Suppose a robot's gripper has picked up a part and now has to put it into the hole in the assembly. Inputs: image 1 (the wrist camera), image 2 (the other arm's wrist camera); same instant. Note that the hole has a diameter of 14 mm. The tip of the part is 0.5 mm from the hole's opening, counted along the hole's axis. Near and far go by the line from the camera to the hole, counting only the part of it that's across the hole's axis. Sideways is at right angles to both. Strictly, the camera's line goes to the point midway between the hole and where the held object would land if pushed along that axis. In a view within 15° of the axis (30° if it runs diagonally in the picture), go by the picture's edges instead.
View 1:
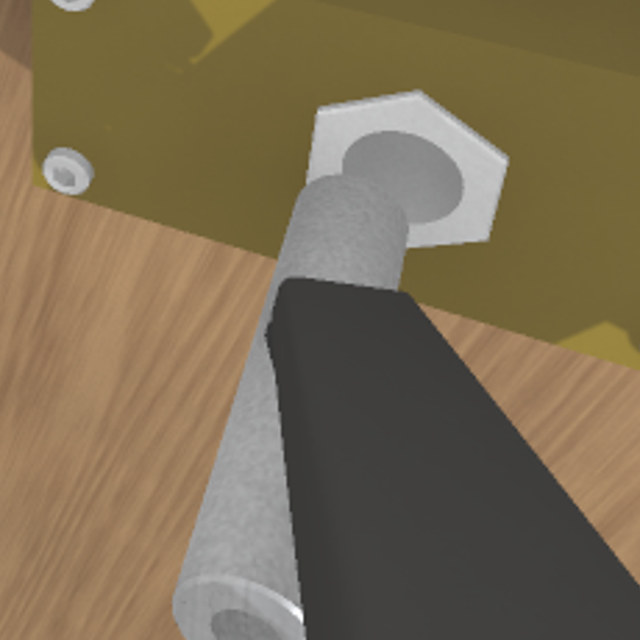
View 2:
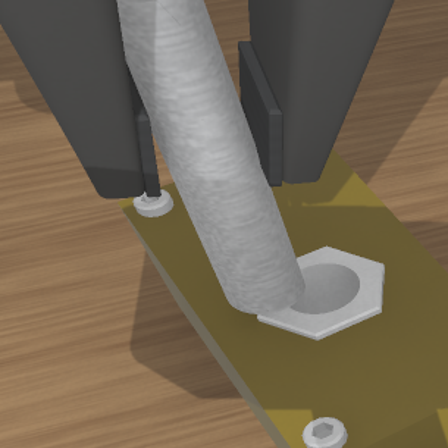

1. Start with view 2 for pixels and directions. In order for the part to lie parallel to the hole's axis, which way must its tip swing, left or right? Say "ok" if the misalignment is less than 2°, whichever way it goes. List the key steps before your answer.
Tip at (266, 289)
30 mm back along its center line: (204, 136)
If it were straight, that would be at (193, 139)
The difference has a component of 11.3 px right
At about 6.82 px/mm, that's 11.3 / 6.82 = 1.7 mm
Its tail end leans asin(1.7 / 30) = 3° that way, so its tip points left
Answer: right
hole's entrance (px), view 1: (401, 178)
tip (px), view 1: (351, 219)
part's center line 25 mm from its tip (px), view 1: (311, 378)
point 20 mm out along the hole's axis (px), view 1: (373, 307)
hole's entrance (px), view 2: (321, 288)
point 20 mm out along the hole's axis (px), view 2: (281, 194)
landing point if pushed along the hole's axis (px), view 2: (267, 291)
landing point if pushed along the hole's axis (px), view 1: (351, 216)
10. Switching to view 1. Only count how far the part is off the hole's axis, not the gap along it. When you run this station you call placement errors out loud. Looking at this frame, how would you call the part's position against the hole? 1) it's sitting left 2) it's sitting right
1
